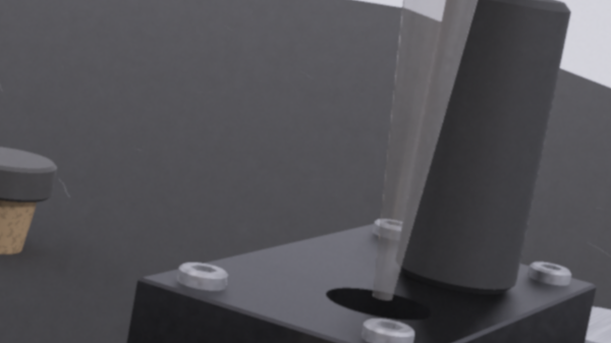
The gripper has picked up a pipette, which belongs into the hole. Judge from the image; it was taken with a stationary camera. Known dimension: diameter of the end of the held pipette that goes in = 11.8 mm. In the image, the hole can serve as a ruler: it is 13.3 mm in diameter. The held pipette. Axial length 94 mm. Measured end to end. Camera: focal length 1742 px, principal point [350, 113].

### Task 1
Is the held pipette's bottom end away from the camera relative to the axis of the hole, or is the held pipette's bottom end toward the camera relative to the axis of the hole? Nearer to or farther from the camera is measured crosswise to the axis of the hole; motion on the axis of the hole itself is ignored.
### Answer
Toward
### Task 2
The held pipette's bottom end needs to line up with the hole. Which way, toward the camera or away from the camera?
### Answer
Away
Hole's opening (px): [378, 303]
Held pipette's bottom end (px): [382, 297]
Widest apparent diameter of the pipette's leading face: 19 px
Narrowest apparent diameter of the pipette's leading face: 4 px
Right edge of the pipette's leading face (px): [391, 299]
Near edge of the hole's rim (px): [376, 316]
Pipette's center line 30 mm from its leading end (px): [428, 56]
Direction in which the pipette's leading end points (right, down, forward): [-0.18, 0.97, 0.13]
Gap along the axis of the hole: 1 mm
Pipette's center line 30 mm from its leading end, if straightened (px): [428, 56]
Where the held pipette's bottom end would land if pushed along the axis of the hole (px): [380, 306]
